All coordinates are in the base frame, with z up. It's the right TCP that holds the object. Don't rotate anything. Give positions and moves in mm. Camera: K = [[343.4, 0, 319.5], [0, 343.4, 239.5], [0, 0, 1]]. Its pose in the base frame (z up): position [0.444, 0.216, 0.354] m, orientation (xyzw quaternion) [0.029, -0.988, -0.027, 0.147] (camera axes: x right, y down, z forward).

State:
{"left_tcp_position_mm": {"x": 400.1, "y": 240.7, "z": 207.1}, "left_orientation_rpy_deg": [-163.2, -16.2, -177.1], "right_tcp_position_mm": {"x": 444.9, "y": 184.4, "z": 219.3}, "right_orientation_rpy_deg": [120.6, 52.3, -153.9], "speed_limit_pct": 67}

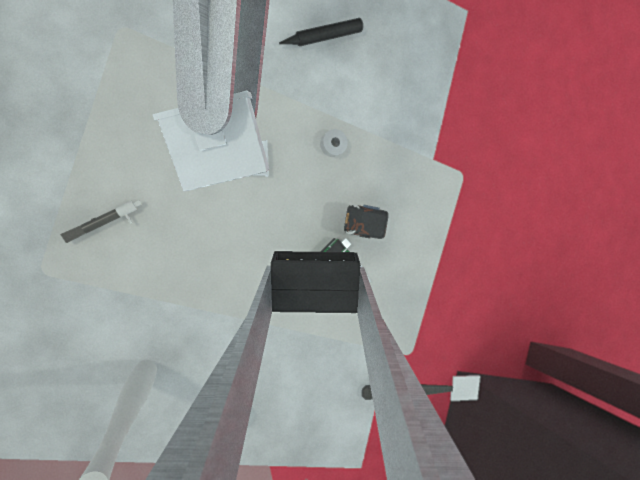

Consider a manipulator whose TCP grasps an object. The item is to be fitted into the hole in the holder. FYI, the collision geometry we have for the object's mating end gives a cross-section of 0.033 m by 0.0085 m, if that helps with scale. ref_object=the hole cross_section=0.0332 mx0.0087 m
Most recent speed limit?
67%

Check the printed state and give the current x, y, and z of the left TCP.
{"x": 400.1, "y": 240.7, "z": 207.1}

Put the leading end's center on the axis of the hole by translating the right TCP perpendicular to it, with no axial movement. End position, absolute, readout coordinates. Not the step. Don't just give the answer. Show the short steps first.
Now at {"x": 444.9, "y": 184.4, "z": 219.3}
Move by {"x": -33.6, "y": -2.1, "z": 8.3}
x: 444.9 - 33.6 = 411.3
y: 184.4 - 2.1 = 182.3
z: 219.3 + 8.3 = 227.6
Final answer: {"x": 411.3, "y": 182.3, "z": 227.6}
